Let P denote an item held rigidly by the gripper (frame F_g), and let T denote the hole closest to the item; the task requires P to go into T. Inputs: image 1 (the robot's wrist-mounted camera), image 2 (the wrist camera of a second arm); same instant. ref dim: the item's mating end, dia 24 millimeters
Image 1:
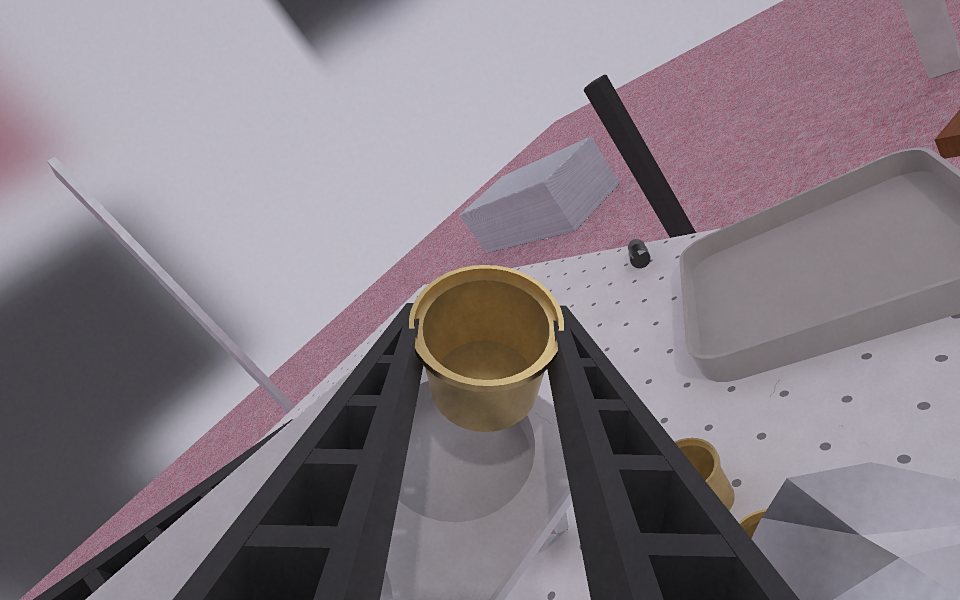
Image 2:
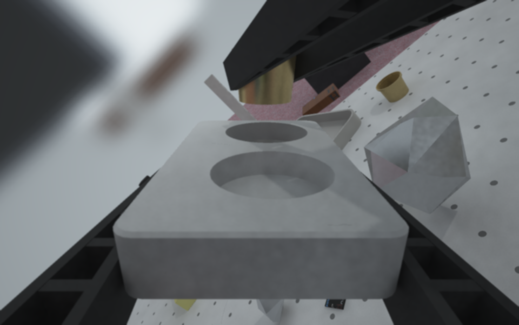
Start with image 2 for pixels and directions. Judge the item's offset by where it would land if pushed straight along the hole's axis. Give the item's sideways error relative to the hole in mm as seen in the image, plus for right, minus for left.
-0.7 mm

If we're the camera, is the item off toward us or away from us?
away from us

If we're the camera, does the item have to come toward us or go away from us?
toward us

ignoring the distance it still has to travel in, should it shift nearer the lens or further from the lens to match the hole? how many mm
nearer the lens, 10.4 mm
